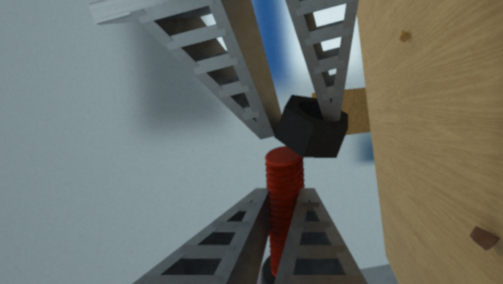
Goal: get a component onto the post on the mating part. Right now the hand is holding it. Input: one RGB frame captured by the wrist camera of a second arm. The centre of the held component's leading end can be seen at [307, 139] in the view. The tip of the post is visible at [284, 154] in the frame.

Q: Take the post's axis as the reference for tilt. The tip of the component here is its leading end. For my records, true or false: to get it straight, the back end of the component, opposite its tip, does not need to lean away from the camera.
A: False
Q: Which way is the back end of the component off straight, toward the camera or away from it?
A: Toward the camera, by 4.4°.
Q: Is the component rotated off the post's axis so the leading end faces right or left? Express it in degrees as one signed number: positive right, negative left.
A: -19.7
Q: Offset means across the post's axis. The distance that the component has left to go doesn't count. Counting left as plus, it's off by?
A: -7.3 mm
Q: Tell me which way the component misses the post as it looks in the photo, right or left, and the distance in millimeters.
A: Right, 7.3 millimeters
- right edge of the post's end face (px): [303, 152]
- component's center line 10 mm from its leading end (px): [318, 111]
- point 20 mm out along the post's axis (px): [281, 91]
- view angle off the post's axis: 62.3 degrees
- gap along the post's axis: 3.8 mm
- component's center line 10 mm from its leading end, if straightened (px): [306, 109]
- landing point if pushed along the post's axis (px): [308, 151]
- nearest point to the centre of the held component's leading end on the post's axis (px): [283, 142]
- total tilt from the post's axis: 20.2 degrees
